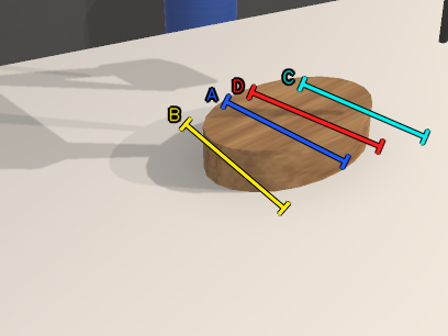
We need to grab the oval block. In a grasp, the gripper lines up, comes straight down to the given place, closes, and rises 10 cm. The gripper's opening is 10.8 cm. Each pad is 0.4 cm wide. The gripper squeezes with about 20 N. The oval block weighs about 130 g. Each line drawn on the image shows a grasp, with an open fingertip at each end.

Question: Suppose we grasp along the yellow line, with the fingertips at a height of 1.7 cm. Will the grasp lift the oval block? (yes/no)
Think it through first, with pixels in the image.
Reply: Open fingertips: [185, 124] and [284, 208]
Way in: clear.
The fingers overlap it by 0.9 cm from their tips.
They only catch its edge, so the first finger pushes it aside.
Answer: no
